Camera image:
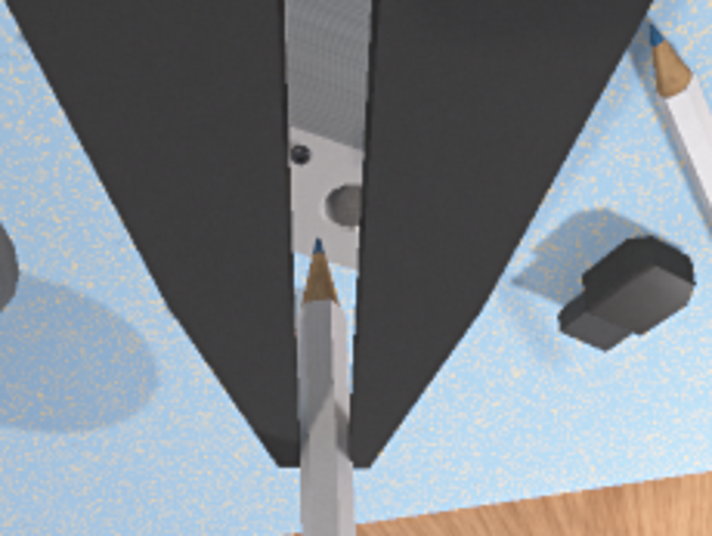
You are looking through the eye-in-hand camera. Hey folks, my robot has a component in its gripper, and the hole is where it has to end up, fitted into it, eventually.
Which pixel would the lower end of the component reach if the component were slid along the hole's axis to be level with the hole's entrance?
(319, 154)
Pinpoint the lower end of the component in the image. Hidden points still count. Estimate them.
(318, 239)
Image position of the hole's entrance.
(352, 209)
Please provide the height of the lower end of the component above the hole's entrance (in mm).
22.3
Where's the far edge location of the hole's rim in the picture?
(351, 229)
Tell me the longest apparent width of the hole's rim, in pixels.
57
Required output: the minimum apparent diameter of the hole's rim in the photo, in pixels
43
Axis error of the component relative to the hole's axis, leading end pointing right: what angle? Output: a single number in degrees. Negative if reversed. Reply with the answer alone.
-2
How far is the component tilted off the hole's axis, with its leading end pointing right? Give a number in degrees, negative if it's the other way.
-2
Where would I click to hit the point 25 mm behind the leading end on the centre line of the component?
(321, 344)
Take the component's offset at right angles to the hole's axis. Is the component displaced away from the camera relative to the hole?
No
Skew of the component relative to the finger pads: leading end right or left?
Left
